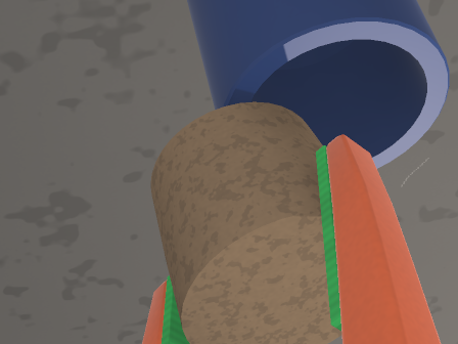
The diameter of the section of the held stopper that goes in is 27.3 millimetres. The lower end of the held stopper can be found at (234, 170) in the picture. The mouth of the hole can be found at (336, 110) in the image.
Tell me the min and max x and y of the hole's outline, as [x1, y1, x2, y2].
[245, 40, 427, 172]

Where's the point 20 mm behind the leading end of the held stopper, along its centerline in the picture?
(279, 270)

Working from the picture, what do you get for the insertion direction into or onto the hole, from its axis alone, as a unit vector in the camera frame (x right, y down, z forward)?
[-0.20, -0.73, 0.65]

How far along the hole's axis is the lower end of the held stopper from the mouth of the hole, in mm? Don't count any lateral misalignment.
4.0 mm

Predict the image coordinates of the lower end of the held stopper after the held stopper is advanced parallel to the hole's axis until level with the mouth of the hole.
(229, 150)

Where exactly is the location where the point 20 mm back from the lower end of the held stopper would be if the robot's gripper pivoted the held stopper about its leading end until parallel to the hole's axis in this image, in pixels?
(264, 283)

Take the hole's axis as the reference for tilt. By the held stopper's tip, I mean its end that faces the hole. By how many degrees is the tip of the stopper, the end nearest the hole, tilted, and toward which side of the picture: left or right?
7° to the left

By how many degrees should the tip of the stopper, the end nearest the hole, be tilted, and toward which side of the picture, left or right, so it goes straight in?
7° to the right

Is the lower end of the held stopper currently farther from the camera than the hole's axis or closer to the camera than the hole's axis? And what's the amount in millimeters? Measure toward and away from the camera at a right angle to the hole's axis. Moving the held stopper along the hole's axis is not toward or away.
farther, 1.2 mm

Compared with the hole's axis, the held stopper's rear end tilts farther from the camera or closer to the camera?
closer
